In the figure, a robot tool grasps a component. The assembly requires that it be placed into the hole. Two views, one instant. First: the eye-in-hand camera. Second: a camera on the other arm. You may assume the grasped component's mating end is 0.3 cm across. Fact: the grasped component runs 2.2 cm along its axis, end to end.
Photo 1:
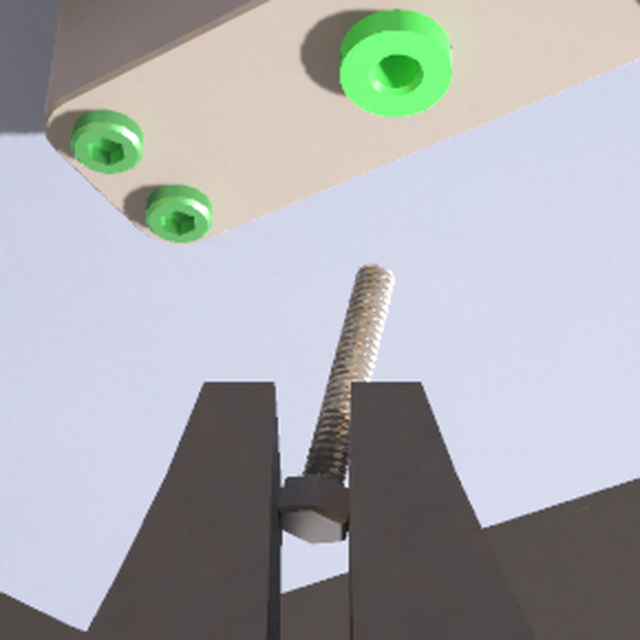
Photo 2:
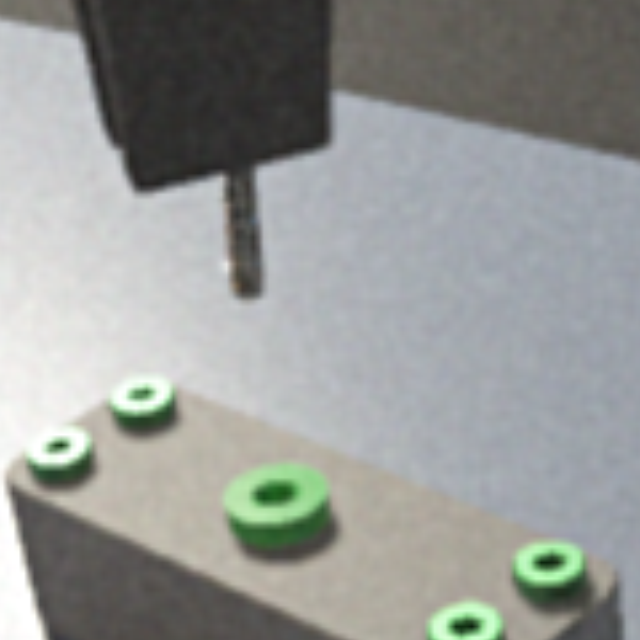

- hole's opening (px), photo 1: x=396, y=75
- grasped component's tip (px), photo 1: x=376, y=275
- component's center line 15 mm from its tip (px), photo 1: x=332, y=443
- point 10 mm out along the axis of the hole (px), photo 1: x=399, y=165
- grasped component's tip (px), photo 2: x=247, y=291
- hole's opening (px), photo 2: x=275, y=493
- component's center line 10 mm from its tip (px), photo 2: x=239, y=195
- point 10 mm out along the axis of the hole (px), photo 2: x=260, y=395
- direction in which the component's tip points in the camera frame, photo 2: [-0.07, 0.65, 0.76]
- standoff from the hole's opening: 21.2 mm
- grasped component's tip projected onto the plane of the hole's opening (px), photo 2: x=280, y=504
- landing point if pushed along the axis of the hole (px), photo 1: x=372, y=74

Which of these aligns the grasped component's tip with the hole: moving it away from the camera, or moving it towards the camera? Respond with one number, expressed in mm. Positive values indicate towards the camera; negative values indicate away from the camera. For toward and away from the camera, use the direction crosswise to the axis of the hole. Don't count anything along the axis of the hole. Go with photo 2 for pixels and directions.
-2.0

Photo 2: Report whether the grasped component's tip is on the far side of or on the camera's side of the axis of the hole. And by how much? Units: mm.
2.0 mm to the camera's side

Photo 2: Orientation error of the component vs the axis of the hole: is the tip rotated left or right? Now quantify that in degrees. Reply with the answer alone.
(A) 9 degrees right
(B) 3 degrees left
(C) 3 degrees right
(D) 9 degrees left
B

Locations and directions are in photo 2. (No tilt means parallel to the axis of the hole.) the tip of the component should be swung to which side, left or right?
right

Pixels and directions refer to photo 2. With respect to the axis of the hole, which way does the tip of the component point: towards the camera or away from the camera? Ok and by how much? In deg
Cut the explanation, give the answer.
12 degrees away

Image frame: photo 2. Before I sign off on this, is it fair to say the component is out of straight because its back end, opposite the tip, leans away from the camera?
No

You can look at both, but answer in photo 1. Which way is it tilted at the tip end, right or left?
right

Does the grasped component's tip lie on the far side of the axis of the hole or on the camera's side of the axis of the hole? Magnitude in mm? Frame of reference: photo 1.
0.2 mm to the camera's side
